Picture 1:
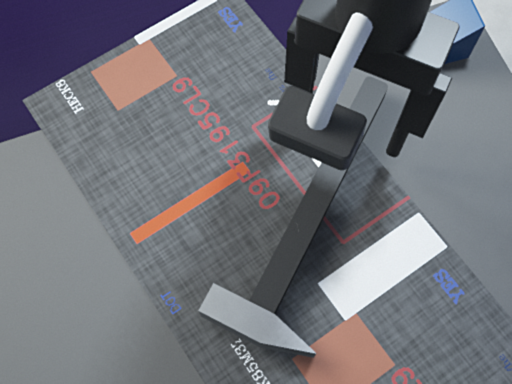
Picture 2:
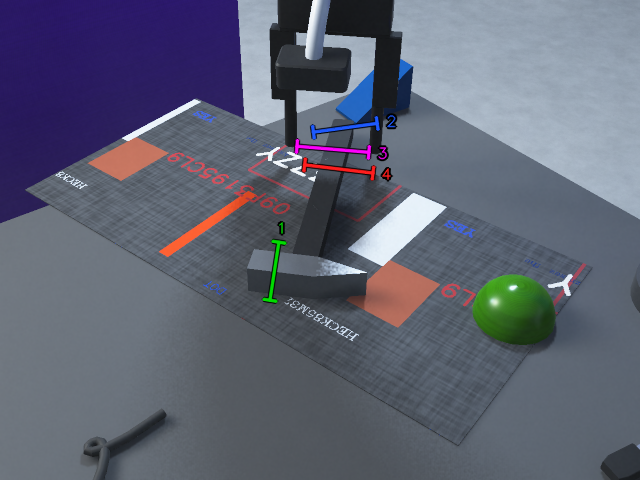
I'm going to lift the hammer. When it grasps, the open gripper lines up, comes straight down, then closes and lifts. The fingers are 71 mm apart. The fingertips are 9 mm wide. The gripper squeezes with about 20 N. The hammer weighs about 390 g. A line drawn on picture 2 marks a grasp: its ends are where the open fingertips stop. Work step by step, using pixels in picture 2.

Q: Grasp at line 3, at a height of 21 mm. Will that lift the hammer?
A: Open fingertips: (296, 146) and (368, 152)
Way in: clear.
Between the pads: nothing. They close 2 mm short of it.
Answer: No
